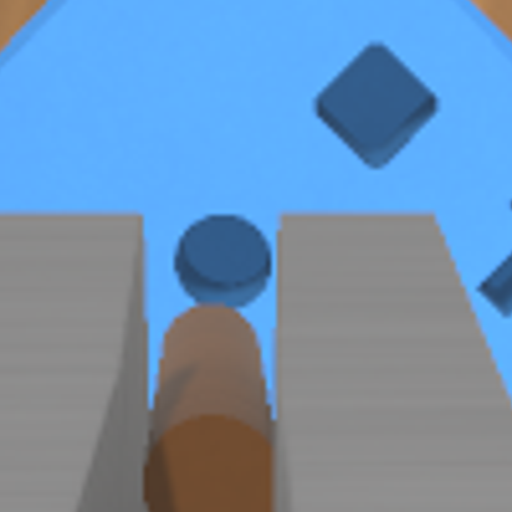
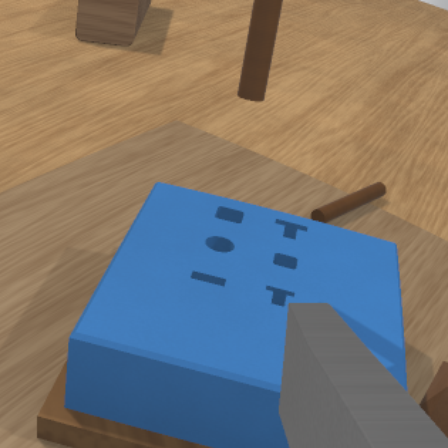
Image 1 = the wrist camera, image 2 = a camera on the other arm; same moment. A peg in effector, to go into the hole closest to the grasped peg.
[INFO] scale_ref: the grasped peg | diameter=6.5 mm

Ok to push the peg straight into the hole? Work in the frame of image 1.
No. Tilt the peg's rear end 2° to the left and 4° toward the bottom of the picture, pivoting on its tip. Shift the peg 0.8 mm toward the bottom of the picture. Then slide it straight in.

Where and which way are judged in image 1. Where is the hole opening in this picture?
(223, 262)

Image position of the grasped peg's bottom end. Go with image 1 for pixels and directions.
(210, 353)

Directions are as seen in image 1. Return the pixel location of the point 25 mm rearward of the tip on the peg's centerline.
(211, 406)

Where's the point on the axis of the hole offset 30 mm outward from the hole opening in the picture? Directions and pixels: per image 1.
(210, 331)

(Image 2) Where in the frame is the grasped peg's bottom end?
(250, 97)

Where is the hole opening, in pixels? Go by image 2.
(219, 244)

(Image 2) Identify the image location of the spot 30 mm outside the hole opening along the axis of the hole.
(241, 141)

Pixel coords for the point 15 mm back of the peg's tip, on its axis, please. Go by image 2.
(261, 37)

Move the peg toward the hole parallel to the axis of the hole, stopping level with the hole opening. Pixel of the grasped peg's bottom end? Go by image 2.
(219, 242)

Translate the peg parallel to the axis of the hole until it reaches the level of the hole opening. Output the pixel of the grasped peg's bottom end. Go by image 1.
(229, 253)
